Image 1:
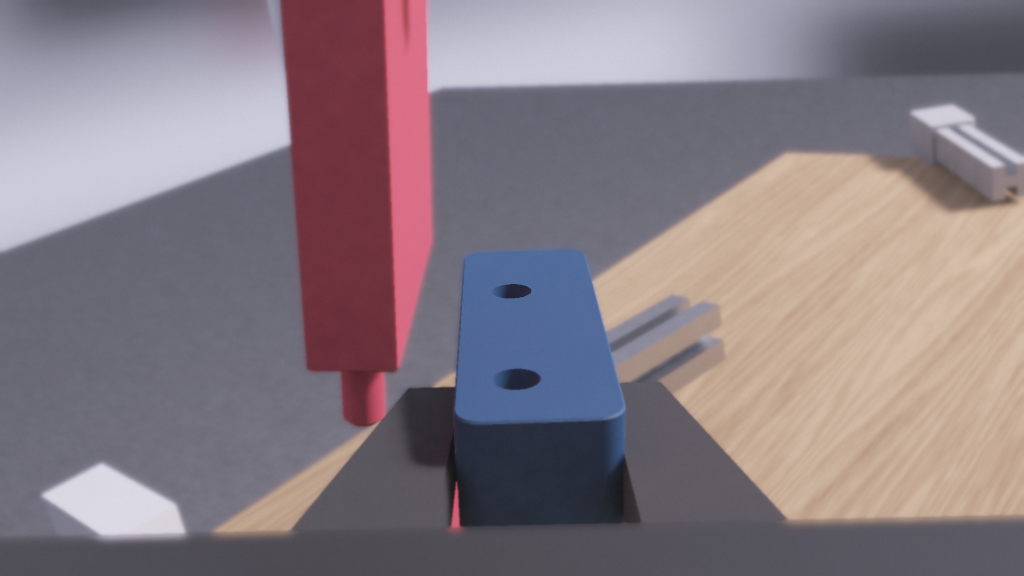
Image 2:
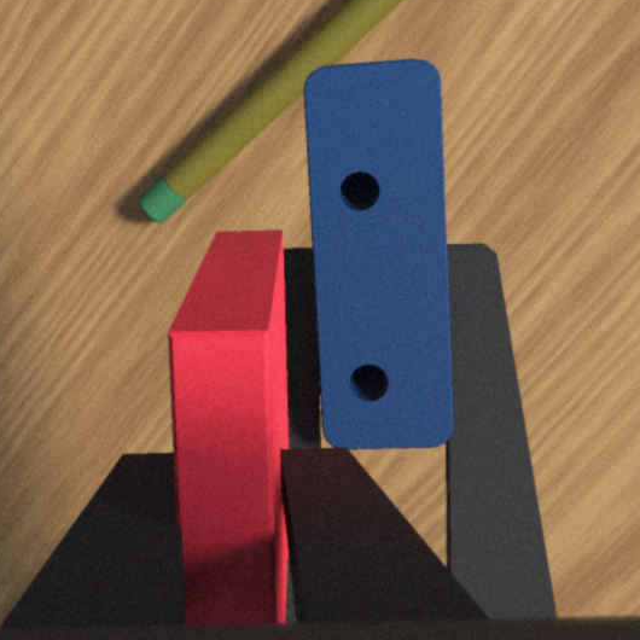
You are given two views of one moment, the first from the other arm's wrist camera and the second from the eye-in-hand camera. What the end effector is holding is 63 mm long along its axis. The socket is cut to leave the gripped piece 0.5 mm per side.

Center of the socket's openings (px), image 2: (364, 288)
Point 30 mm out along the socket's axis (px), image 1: (505, 66)
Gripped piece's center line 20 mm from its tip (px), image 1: (373, 182)
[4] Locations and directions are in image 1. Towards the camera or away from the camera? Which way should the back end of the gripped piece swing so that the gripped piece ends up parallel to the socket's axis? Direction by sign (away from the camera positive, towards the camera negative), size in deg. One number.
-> 0.8
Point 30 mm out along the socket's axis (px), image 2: (366, 341)
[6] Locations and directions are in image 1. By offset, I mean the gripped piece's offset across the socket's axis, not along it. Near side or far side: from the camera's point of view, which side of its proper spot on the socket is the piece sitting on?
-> Near side
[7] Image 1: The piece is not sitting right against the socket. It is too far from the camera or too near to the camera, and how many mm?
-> Too near to the camera, by 7.3 mm.
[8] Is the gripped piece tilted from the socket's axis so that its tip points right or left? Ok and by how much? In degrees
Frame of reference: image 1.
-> Left, 2.1°
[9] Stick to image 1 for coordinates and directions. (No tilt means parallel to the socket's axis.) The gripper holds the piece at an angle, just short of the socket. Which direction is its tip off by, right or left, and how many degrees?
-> Left, 2.1 degrees
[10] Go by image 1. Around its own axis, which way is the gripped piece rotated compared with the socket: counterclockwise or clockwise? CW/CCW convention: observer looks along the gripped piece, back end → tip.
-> Clockwise
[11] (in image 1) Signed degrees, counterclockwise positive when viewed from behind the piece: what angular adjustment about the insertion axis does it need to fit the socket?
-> +1.9
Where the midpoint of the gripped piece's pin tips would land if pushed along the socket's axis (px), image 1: (381, 365)
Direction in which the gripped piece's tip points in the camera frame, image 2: [0.13, -0.20, 0.97]
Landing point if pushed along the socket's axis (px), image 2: (256, 353)
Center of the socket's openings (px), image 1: (513, 330)
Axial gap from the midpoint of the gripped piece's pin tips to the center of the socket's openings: 0.3 mm
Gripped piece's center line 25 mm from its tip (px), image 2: (247, 409)
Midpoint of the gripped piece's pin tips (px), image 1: (381, 362)
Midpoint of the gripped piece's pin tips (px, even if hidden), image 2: (256, 354)
